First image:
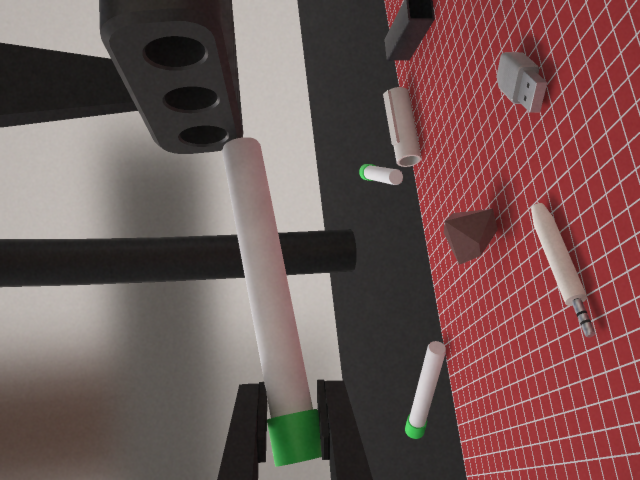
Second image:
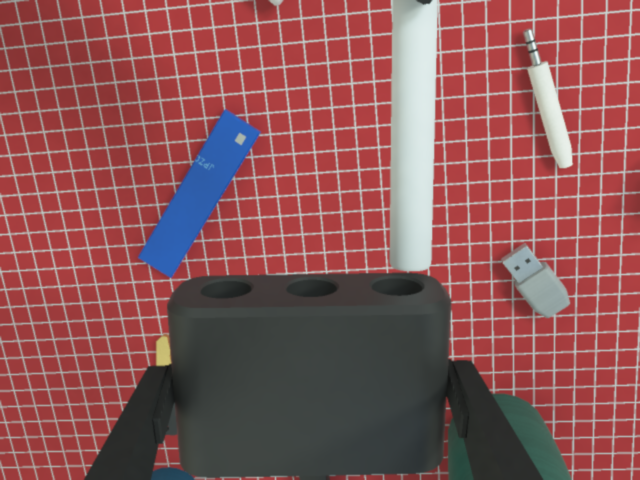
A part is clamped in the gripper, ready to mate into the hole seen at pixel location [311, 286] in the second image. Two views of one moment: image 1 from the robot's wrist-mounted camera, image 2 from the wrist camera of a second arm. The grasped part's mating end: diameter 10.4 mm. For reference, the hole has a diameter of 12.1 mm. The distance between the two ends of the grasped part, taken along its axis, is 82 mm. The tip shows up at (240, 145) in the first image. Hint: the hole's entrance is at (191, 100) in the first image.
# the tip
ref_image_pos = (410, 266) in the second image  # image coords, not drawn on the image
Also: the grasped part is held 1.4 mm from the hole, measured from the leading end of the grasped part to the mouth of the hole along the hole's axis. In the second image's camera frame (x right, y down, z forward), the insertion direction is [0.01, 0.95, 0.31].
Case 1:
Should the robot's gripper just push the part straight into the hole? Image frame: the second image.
Not yet. Swing the part's tail end 5 degrees nearer to the camera, pivoting on its tip. Shift the part 24 mm to the left and 11 mm nearer to the camera. Then guide it straight in.
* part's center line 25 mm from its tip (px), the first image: (257, 233)
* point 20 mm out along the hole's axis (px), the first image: (196, 180)
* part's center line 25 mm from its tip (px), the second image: (411, 167)
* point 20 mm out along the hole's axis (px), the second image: (310, 205)
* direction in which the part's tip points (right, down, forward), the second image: [0.01, 0.98, 0.21]
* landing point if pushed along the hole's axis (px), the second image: (410, 271)
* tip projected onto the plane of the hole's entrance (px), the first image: (240, 140)

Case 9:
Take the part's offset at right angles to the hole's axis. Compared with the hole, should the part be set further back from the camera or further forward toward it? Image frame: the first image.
Further forward

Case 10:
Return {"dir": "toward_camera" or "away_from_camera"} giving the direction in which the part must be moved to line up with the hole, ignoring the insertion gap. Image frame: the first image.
{"dir": "toward_camera"}

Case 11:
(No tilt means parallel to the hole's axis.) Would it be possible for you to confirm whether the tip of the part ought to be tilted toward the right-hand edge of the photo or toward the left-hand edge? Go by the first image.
It ought to be tilted toward the right-hand edge.
